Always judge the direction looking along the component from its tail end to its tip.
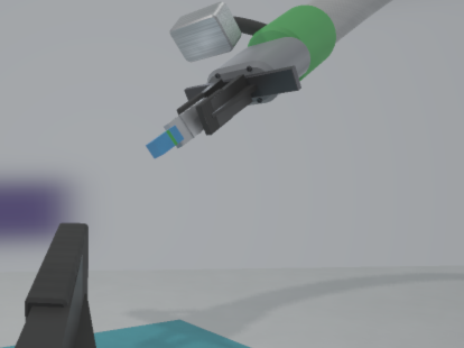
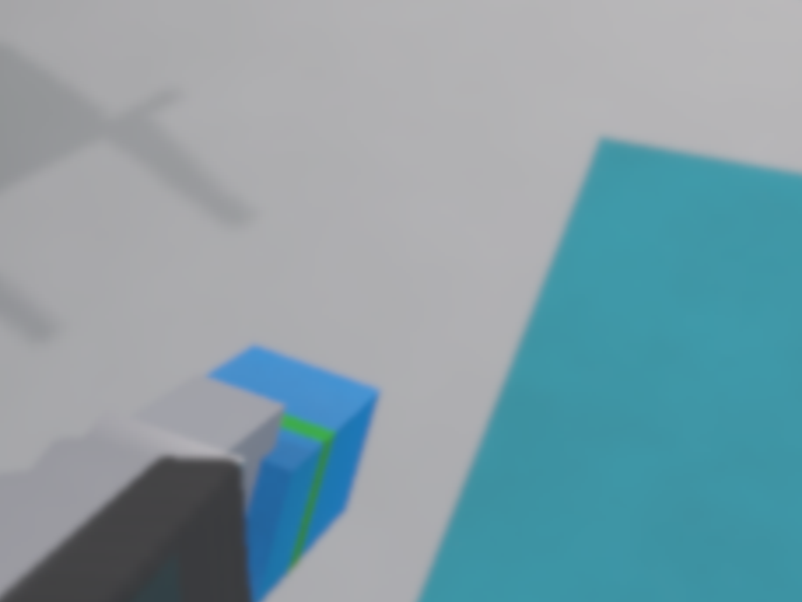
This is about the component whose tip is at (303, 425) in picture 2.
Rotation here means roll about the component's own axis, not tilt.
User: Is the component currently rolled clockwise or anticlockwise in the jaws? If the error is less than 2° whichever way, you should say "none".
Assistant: Clockwise
